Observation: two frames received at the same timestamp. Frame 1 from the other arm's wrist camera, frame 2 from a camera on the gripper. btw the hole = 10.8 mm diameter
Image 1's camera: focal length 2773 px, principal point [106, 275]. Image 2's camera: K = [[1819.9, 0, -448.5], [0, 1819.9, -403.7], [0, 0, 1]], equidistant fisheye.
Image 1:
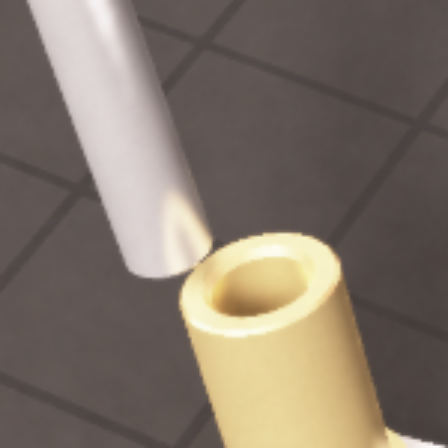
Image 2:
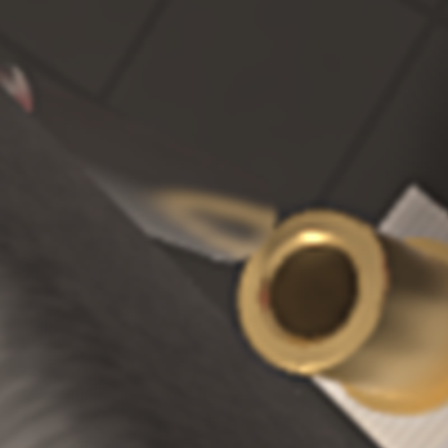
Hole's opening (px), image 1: [258, 280]
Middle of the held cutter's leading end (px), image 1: [171, 256]
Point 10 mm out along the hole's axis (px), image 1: [236, 205]
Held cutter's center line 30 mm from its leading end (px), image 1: [89, 29]
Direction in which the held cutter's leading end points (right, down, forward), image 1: [0.29, 0.78, 0.56]
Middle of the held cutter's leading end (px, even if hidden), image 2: [240, 218]
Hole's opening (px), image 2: [310, 288]
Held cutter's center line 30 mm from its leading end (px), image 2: [96, 160]
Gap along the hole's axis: 0.3 mm
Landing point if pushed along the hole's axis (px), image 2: [241, 218]
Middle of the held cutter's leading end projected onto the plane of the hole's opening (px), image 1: [172, 258]

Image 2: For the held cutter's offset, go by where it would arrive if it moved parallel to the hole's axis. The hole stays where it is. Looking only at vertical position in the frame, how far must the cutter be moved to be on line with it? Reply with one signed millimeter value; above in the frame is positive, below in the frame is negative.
-4.2 mm

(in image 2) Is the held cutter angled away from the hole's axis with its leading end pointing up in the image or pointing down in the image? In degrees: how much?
Up, 1°

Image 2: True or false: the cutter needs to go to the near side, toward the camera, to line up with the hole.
True

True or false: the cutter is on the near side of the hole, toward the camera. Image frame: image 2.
False

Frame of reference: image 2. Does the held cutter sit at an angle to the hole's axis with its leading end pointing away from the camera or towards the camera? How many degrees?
Towards, 1°

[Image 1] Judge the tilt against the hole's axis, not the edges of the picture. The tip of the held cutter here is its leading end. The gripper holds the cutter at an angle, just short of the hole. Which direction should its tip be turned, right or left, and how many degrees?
Left, 2 degrees

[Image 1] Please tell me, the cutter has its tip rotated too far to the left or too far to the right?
Too far to the right.

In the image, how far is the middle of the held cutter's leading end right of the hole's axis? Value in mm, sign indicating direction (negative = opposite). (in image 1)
-8.2

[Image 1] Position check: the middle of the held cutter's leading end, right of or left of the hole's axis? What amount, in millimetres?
Left, 8.2 mm
